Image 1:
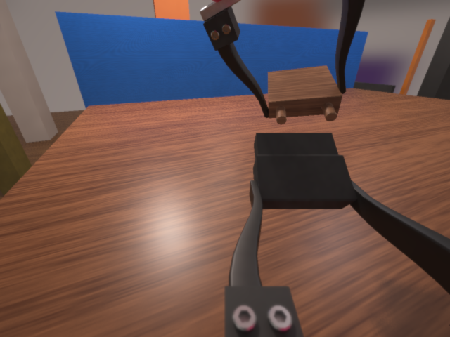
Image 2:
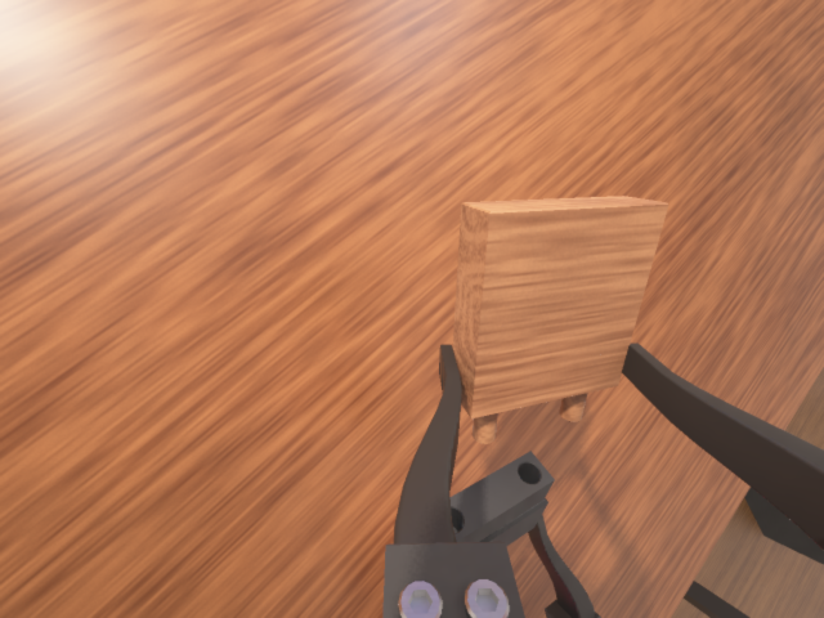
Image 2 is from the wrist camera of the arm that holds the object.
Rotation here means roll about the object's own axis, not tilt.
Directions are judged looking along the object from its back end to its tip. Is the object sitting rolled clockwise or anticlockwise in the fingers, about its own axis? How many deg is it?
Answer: anticlockwise, 16°

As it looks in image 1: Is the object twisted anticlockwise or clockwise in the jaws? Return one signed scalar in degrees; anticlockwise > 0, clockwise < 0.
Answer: -16
